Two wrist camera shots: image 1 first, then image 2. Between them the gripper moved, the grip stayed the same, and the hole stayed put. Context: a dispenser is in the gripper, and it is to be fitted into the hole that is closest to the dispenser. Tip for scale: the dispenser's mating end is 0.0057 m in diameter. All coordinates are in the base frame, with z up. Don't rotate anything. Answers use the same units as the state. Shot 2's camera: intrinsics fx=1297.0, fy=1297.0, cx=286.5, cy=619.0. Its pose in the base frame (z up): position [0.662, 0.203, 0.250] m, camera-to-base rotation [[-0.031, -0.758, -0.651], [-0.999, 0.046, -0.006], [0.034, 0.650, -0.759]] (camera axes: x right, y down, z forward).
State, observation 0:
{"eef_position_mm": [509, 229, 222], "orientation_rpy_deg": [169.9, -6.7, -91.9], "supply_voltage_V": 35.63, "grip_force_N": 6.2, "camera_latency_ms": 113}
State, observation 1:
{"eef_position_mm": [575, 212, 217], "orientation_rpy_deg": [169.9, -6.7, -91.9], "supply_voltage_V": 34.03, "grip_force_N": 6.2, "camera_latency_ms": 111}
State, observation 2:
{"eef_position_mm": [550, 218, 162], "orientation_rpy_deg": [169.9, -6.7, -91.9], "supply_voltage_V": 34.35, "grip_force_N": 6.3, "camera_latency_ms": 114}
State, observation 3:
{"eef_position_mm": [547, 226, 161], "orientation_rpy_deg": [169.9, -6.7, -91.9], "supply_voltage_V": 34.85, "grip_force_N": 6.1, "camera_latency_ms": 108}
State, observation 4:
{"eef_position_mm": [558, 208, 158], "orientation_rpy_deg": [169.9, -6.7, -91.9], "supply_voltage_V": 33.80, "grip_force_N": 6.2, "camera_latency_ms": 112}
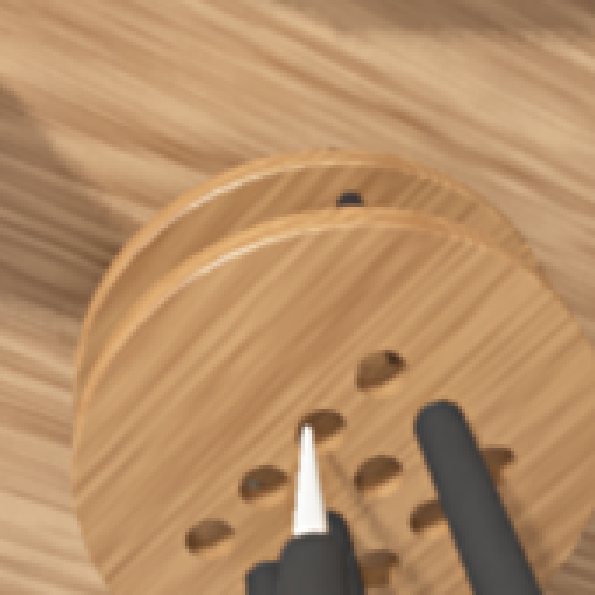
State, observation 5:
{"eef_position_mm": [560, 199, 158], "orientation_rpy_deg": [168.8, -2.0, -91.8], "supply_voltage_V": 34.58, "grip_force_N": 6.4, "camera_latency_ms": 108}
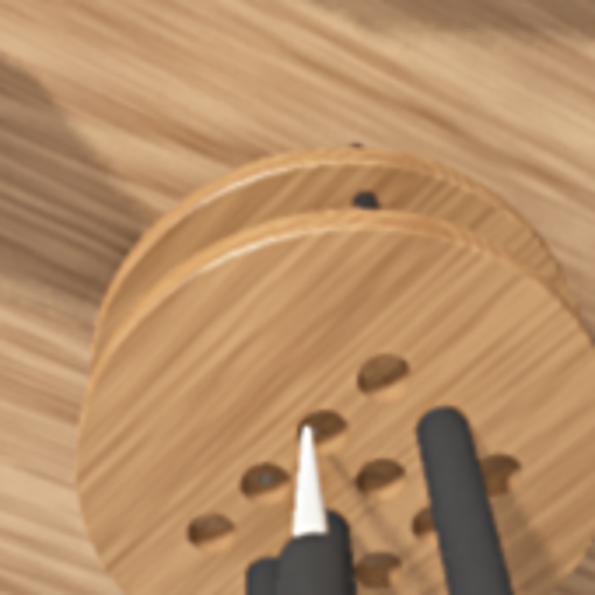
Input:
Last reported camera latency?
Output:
108 ms

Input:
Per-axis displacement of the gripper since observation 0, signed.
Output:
[51, -30, -64]
